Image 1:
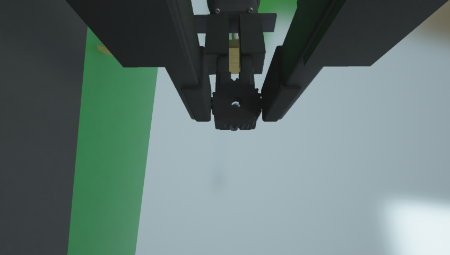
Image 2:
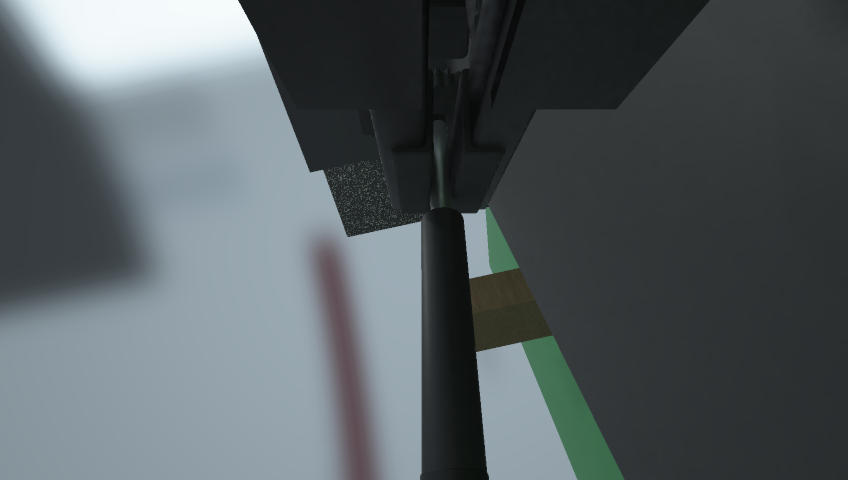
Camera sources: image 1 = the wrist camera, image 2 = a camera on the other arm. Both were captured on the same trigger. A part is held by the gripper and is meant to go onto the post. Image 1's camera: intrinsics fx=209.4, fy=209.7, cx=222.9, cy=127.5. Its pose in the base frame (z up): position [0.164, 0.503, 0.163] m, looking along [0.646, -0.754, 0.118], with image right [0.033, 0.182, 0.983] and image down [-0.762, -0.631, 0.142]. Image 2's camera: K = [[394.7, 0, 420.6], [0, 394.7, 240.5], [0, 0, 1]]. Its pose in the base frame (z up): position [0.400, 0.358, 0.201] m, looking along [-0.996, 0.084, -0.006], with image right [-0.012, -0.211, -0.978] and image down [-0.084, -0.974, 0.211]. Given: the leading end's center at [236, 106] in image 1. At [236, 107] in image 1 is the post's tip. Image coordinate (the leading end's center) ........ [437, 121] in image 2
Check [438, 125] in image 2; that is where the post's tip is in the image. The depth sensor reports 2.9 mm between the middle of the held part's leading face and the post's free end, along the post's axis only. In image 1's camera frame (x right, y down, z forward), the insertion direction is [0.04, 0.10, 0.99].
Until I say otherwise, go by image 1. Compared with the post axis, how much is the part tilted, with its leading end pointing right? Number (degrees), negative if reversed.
-1
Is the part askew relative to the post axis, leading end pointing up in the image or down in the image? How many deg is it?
down, 10 degrees
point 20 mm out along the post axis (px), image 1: [236, 100]
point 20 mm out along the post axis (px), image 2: [436, 95]
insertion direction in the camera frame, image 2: [0.00, 0.77, -0.63]
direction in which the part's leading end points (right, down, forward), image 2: [0.02, 0.87, -0.49]
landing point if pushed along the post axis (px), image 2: [438, 125]
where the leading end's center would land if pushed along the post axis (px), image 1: [236, 107]
